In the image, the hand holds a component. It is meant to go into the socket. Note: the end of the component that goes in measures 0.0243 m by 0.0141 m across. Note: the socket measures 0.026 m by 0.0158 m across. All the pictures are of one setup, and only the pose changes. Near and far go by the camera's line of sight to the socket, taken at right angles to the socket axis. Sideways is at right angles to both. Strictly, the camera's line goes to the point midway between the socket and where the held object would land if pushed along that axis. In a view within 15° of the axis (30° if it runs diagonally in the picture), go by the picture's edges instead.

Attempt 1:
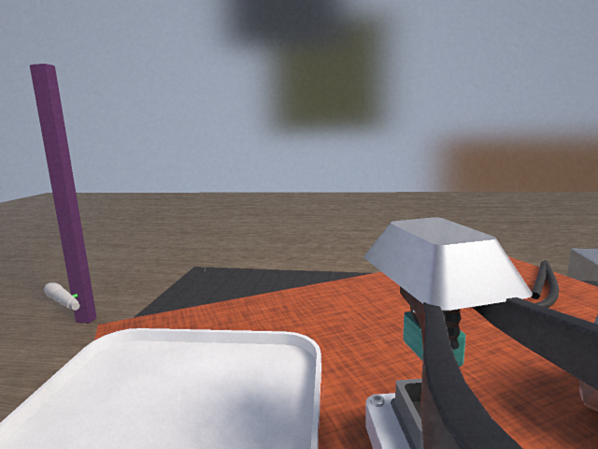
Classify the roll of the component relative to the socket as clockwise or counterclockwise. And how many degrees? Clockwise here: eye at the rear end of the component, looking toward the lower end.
10° counterclockwise
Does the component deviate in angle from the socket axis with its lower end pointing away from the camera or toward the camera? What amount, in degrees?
0°
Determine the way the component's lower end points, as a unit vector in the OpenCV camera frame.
[0.03, 0.97, 0.23]

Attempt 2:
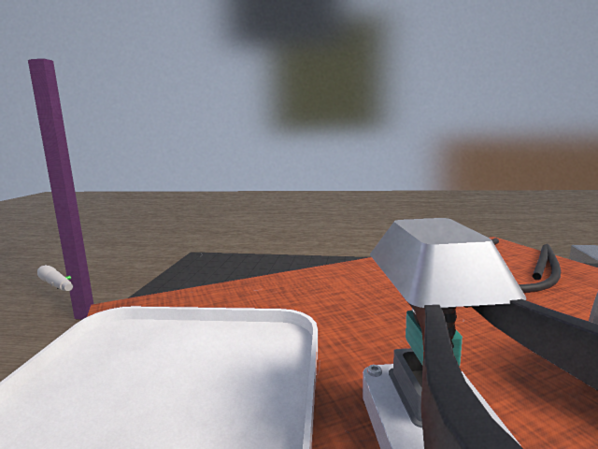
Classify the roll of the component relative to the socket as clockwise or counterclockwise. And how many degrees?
0°
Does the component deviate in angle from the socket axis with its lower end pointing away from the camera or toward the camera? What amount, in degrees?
0°
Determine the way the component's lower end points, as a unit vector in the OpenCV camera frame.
[0.03, 0.97, 0.23]
